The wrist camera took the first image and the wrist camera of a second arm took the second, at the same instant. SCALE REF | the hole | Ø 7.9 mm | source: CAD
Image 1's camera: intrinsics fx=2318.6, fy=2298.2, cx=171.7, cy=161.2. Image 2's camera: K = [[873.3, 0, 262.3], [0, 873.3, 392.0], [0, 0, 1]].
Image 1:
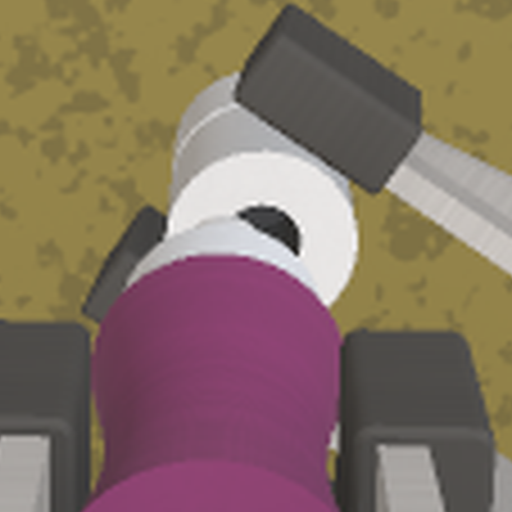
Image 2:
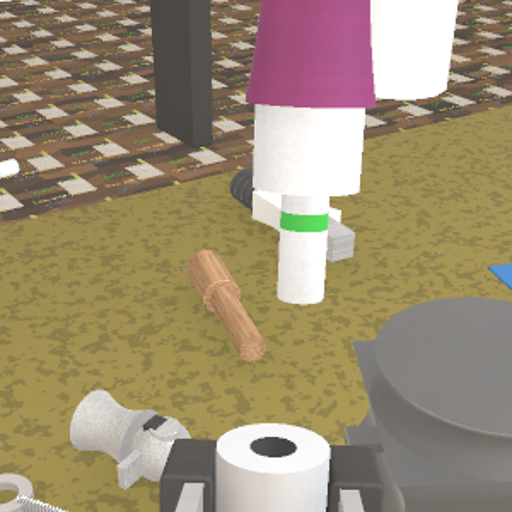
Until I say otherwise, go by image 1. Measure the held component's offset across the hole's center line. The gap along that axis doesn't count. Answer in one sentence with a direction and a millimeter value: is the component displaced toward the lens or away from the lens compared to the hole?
It is displaced 6.6 mm toward the lens.
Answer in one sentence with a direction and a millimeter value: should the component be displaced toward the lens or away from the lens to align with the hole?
It should be displaced 6.6 mm away from the lens.
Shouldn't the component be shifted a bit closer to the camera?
No
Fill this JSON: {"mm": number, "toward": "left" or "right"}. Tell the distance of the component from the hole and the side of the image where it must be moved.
{"mm": 3.6, "toward": "right"}
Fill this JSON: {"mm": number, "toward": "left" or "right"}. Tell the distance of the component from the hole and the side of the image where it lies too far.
{"mm": 3.6, "toward": "left"}
